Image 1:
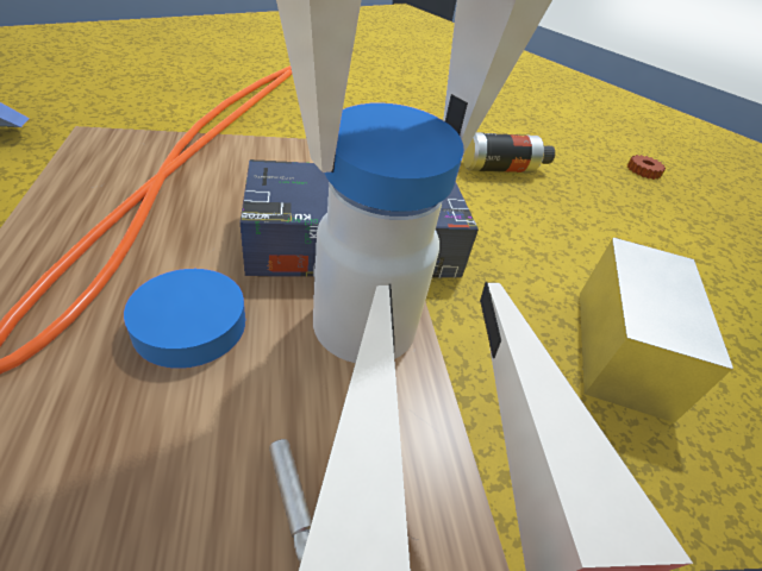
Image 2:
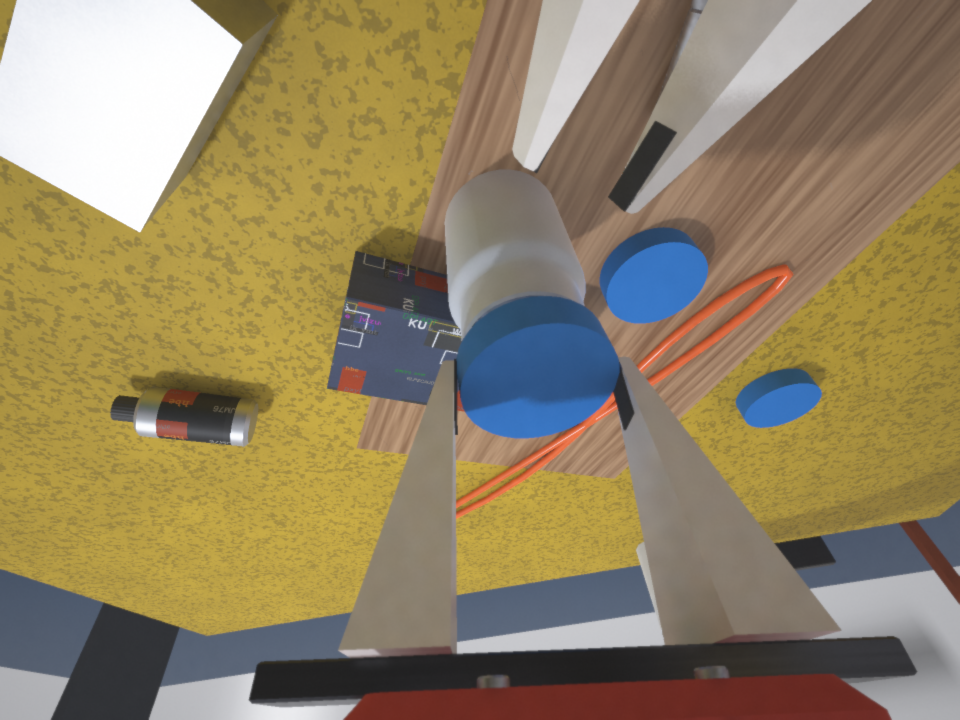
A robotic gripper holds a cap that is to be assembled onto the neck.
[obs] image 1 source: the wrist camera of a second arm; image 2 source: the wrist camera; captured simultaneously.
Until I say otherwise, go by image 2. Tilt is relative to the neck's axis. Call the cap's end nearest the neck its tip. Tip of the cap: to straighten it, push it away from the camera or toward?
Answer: Toward
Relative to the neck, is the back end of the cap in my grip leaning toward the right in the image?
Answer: Yes
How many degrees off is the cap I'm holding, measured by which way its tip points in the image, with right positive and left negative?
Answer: -3.7°
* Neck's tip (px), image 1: (387, 184)
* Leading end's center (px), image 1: (389, 169)
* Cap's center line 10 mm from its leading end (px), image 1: (393, 143)
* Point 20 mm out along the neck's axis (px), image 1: (395, 130)
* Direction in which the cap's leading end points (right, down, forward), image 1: [-0.12, 0.67, 0.74]
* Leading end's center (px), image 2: (530, 358)
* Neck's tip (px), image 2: (527, 345)
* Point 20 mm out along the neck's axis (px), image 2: (538, 394)
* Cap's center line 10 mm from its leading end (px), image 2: (538, 381)
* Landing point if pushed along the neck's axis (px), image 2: (527, 344)
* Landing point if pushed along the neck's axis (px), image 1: (387, 184)
